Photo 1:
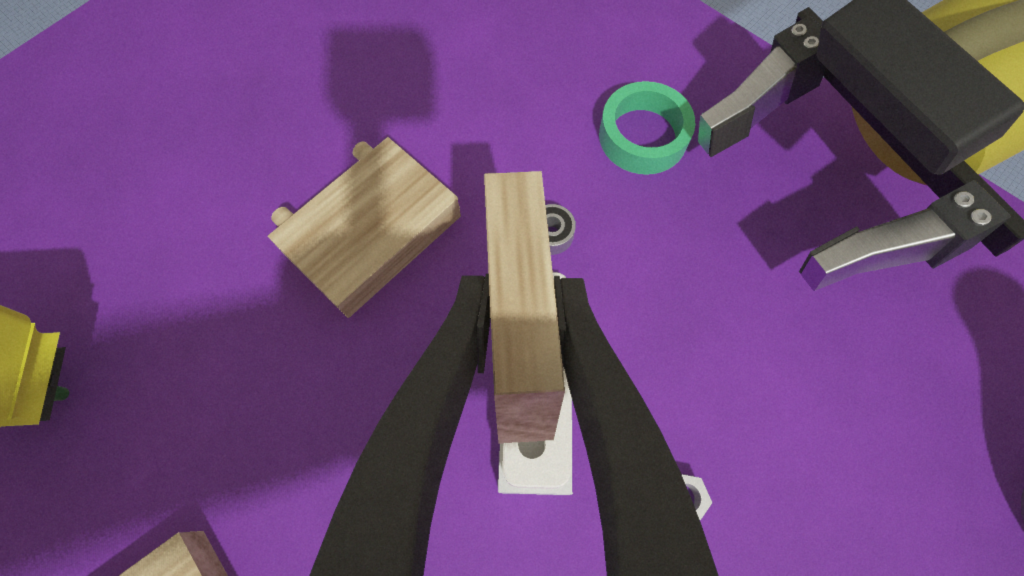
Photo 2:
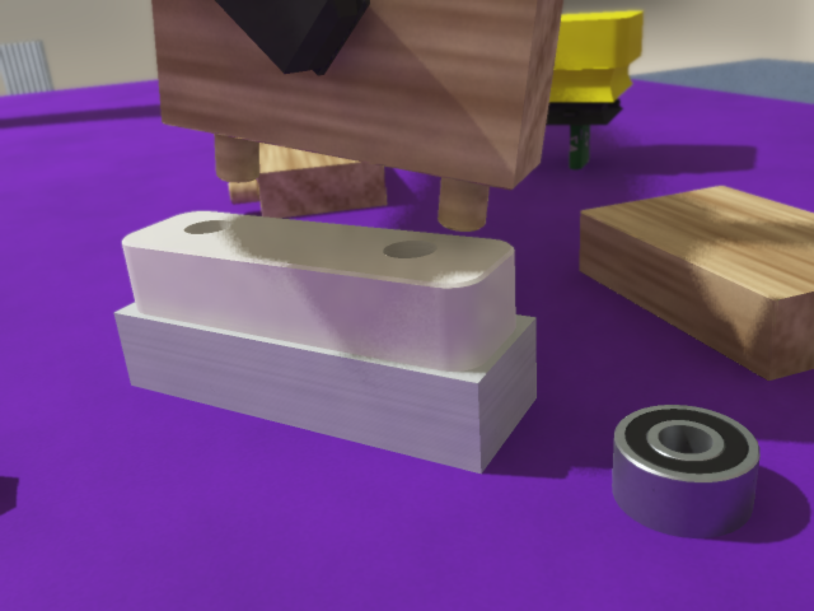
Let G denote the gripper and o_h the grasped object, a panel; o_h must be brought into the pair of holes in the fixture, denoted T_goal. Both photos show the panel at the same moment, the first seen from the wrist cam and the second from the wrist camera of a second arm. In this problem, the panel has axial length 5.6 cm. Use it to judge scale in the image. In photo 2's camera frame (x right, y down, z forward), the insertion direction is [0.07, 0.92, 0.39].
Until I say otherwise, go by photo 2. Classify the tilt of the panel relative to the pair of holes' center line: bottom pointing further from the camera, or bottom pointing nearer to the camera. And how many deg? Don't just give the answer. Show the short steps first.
If it were straight, the panel would be seen about 75° from end-on
It's seen about 71° from end-on
Its top leans 75 - 71 = 4° nearer to the camera, so its bottom points further from the camera
Answer: Further, 4°
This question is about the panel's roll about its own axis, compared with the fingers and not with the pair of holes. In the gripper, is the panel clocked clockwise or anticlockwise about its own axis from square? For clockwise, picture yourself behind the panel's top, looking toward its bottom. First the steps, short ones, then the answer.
Across its bottom, its midline runs from (221, 173) to (483, 228)
Square in the fingers, that would run from (228, 170) to (478, 232)
So it's rolled about 5° anticlockwise
Answer: Anticlockwise
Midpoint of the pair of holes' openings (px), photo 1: (533, 377)
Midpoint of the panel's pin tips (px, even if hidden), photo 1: (518, 353)
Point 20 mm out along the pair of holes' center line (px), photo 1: (534, 364)
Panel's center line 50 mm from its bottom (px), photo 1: (520, 282)
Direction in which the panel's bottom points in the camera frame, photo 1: [0.00, 0.48, 0.87]
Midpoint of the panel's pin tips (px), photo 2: (343, 199)
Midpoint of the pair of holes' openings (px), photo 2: (301, 237)
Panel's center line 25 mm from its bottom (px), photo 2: (347, 62)
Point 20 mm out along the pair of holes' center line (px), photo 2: (287, 131)
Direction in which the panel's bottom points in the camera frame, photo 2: [-0.06, 0.89, 0.46]
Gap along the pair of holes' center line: 6.5 mm
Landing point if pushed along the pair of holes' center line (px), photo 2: (347, 232)
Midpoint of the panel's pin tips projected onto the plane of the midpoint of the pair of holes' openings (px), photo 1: (518, 357)
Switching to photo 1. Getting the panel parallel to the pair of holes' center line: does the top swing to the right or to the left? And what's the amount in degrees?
0°
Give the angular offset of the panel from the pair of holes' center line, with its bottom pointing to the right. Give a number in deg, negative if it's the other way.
0
